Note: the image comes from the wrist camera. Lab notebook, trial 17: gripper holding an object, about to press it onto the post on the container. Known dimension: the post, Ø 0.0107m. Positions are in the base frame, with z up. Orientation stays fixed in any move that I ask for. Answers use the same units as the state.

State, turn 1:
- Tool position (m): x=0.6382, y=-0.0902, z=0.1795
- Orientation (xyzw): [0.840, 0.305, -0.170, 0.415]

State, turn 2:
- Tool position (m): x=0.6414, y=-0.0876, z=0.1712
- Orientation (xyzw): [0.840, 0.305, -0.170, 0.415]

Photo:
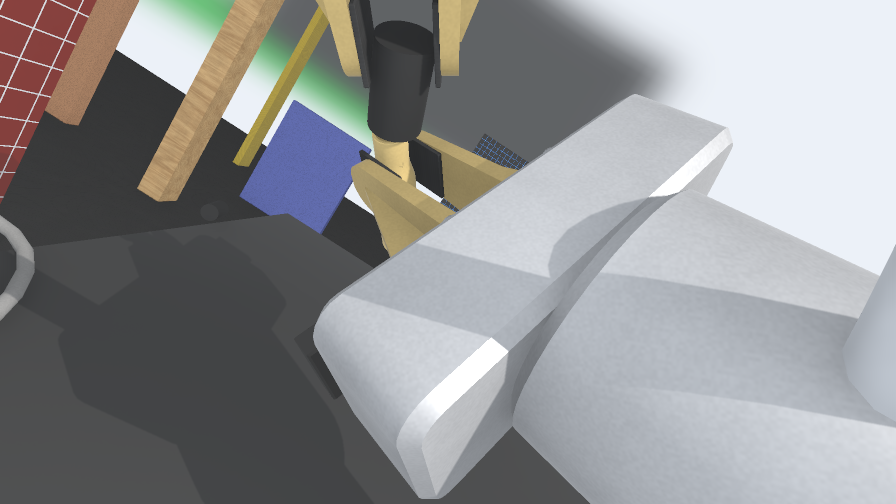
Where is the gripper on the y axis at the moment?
-0.0876 m
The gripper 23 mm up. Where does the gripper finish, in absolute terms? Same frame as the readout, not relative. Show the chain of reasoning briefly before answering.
Now at x=0.6414, y=-0.0876, z=0.1712
Move by x=0.0000, y=0.0000, z=0.0230
x: 0.6414 + 0.0000 = 0.6414
y: -0.0876 + 0.0000 = -0.0876
z: 0.1712 + 0.0230 = 0.1942
Final answer: x=0.6414, y=-0.0876, z=0.1942
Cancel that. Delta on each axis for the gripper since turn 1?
x=0.0032, y=0.0026, z=-0.0083
